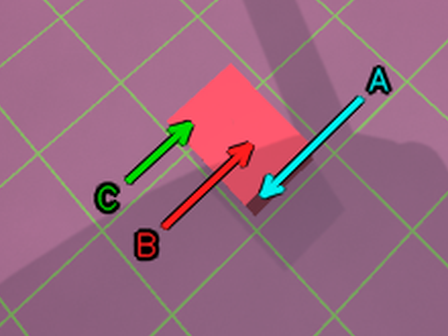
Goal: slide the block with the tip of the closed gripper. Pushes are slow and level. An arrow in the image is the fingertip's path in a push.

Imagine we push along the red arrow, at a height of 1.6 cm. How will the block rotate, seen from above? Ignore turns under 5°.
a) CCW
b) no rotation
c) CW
a
